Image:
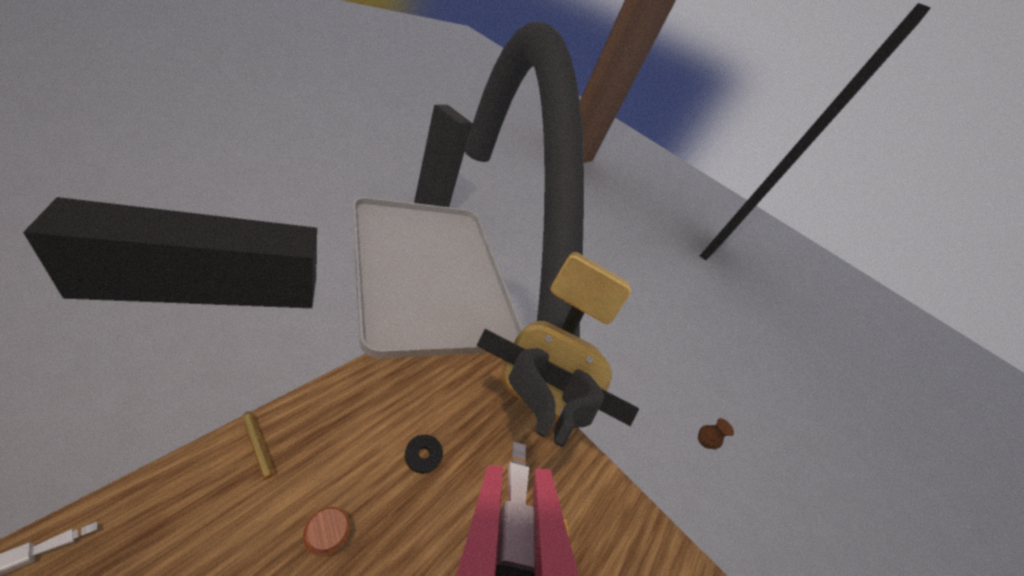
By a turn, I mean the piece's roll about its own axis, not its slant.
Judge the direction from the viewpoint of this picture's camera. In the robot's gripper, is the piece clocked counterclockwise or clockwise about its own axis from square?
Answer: clockwise
